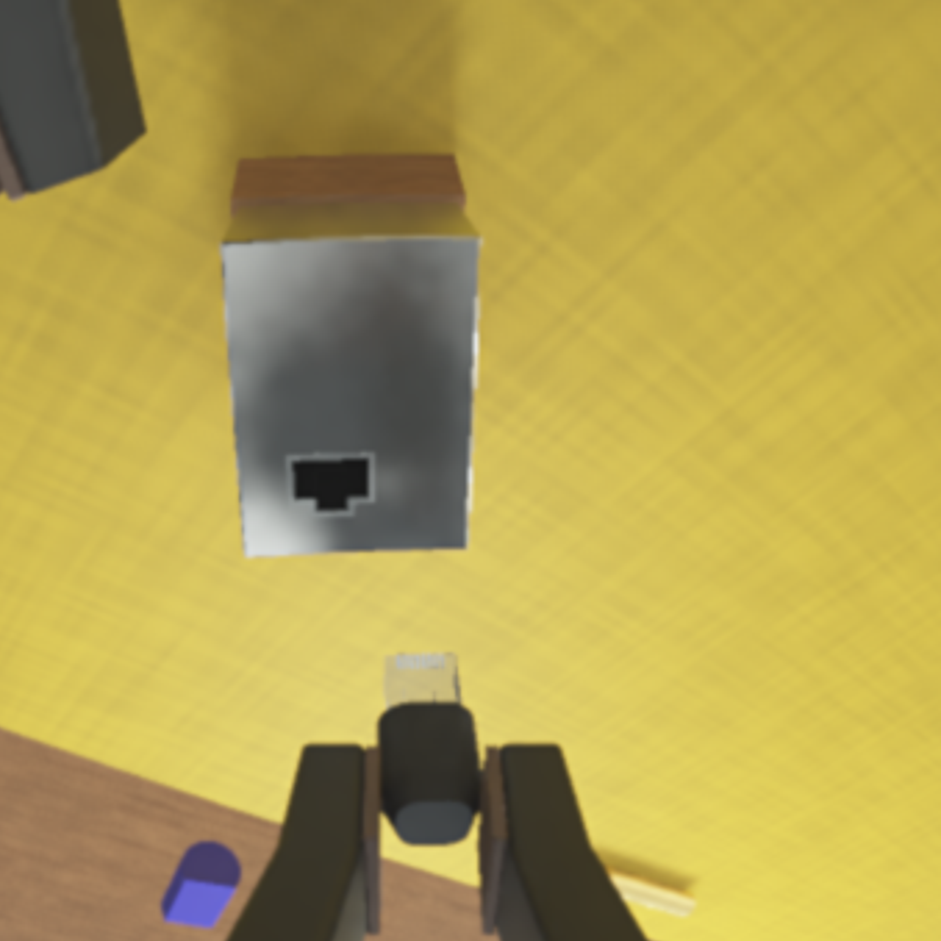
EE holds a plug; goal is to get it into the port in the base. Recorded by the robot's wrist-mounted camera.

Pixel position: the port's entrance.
(331, 479)
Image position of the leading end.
(419, 668)
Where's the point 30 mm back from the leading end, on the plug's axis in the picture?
(432, 804)
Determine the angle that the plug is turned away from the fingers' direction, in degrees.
3°
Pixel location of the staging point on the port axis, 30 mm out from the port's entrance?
(331, 577)
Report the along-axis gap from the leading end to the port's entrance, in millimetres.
9.3 mm
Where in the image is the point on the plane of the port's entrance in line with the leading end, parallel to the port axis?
(415, 636)
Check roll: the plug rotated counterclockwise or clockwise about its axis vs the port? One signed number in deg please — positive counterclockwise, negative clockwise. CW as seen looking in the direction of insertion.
1
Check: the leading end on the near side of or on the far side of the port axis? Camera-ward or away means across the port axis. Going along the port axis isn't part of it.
Far side
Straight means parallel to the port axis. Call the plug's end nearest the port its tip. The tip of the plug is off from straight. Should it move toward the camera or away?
away
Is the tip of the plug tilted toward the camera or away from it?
toward
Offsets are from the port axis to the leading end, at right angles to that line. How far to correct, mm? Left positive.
11.7 mm
